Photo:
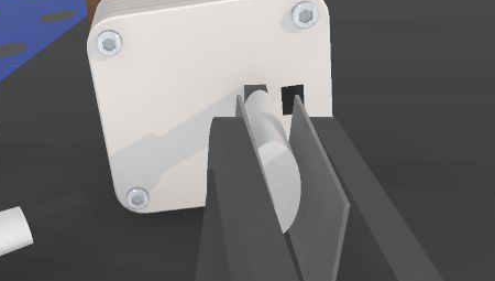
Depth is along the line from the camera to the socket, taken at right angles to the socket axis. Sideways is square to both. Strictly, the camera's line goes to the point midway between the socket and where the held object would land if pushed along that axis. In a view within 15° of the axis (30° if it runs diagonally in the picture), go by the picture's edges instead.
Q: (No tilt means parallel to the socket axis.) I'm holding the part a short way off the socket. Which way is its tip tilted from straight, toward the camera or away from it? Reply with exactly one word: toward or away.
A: away
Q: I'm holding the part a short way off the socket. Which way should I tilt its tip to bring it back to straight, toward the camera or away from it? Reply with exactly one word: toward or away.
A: toward
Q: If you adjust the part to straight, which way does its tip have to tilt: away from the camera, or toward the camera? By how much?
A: Toward the camera, 6 degrees
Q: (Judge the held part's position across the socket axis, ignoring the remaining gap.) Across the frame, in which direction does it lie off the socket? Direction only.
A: left
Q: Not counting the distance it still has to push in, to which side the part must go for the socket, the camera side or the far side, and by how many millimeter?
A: To the far side, 3.9 mm.
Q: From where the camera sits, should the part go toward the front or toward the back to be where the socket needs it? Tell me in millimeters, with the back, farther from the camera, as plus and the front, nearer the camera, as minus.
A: +3.9 mm
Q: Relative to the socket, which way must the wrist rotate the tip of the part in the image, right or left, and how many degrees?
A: Left, 2 degrees
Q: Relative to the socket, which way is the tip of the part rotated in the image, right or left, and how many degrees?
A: Right, 2 degrees
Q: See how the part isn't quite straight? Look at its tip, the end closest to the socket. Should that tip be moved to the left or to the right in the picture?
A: Left
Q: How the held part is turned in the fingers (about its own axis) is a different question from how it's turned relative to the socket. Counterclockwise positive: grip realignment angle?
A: -4°
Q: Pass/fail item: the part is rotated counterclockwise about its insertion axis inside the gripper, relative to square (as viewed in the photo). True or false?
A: True
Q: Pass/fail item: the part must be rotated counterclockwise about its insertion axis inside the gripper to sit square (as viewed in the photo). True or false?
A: False
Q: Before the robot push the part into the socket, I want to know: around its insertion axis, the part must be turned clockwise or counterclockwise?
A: Counterclockwise
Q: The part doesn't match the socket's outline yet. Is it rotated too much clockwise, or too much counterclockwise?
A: It's rotated too much clockwise.
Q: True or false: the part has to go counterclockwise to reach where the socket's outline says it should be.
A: True.
